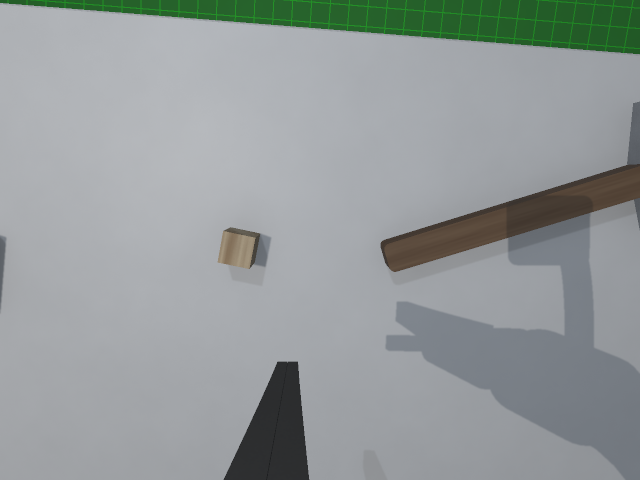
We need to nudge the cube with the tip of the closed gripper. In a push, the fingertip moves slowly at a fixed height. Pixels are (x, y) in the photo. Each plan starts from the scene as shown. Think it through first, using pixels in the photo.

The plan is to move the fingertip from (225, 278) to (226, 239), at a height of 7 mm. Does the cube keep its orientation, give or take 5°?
Center of mass: (239, 247)
Looking along the push, its line passes 12 mm left of the center of mass.
Pushing on the left turns it clockwise.
Answer: No

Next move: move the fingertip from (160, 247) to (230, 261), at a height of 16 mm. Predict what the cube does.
Center of mass: (239, 247)
Looking along the push, its line passes 12 mm right of the center of mass.
Pushing on the right turns it counterclockwise.
Answer: It slides, and turns counterclockwise by about 25° (seen from above).

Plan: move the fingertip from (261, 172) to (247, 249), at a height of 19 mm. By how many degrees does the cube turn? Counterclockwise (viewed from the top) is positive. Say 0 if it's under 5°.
Center of mass: (239, 247)
Looking along the push, its line passes 7 mm left of the center of mass.
Pushing on the left turns it clockwise.
Answer: -35

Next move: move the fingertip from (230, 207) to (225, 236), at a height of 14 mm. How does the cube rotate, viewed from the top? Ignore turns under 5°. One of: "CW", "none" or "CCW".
Center of mass: (239, 247)
Looking along the push, its line passes 12 mm right of the center of mass.
Pushing on the right turns it counterclockwise.
Answer: CCW

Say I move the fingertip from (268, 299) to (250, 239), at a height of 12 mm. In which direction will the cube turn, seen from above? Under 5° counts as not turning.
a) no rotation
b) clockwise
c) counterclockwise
Center of mass: (239, 247)
Looking along the push, its line passes 10 mm right of the center of mass.
Pushing on the right turns it counterclockwise.
Answer: c
